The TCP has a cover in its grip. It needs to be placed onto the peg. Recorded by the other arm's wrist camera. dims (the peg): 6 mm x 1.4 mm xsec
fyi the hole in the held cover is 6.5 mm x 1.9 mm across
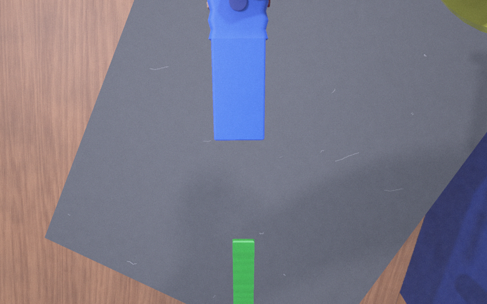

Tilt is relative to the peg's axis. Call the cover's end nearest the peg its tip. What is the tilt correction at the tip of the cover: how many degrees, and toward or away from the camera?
7° away from the camera
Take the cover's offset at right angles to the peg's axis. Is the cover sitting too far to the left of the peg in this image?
Yes
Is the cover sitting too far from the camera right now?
Yes
